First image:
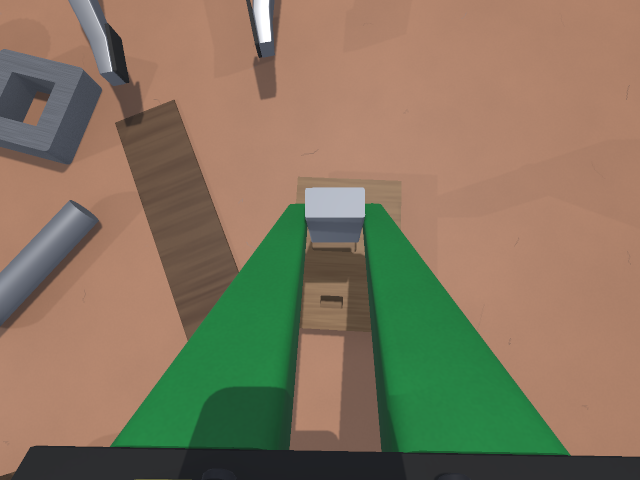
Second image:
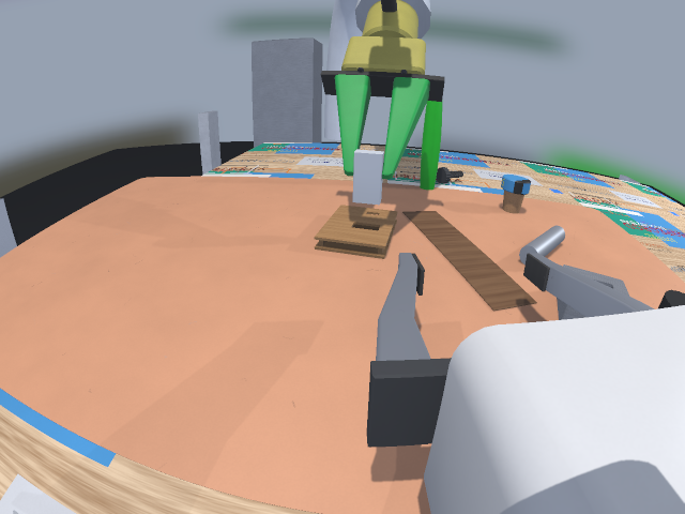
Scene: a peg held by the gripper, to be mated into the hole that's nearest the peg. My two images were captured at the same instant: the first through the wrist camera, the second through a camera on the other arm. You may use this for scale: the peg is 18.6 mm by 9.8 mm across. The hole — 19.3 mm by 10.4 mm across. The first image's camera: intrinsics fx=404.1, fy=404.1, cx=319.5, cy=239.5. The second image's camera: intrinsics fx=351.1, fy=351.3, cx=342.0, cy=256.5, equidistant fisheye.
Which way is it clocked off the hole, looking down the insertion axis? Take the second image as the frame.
Counterclockwise

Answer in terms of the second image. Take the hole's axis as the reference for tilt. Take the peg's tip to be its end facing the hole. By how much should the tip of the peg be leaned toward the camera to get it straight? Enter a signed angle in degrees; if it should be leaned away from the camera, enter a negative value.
1.8°

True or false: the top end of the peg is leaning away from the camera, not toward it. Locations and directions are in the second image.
False

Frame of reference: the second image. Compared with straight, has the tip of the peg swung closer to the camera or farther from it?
farther
